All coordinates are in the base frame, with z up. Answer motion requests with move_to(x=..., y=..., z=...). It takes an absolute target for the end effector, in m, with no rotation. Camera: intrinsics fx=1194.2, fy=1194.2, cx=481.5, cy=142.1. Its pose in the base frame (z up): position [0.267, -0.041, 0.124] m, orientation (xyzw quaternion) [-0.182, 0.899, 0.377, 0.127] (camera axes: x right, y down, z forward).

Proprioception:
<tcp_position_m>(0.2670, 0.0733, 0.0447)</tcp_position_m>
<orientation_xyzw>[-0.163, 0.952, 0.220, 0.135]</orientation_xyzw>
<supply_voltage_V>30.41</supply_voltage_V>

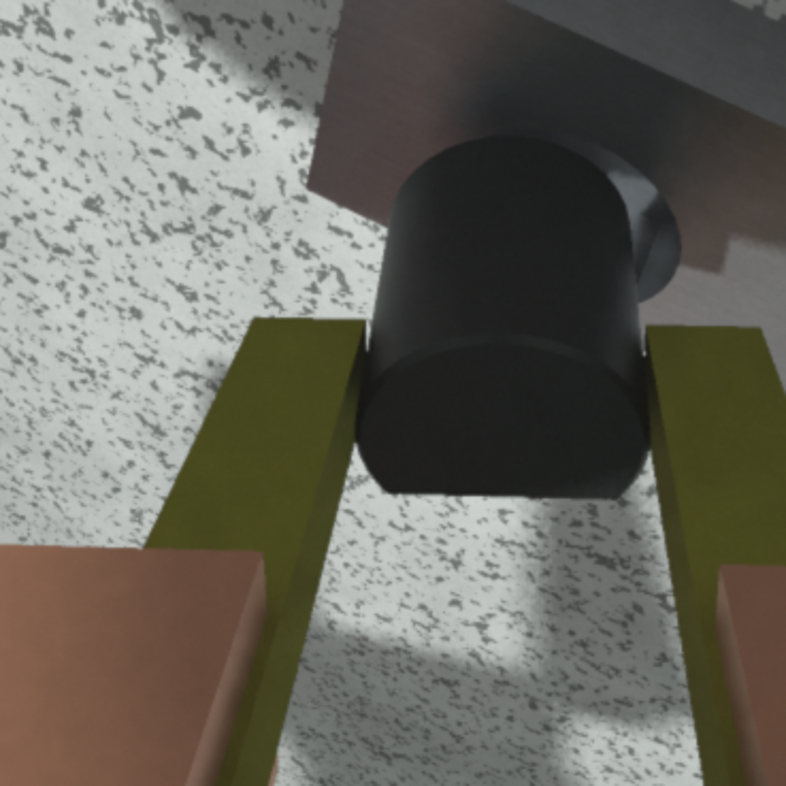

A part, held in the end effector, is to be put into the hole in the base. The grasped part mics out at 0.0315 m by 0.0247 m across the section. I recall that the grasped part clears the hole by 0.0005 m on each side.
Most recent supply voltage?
30.41 V

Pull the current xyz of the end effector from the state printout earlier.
(0.2670, 0.0733, 0.0447)
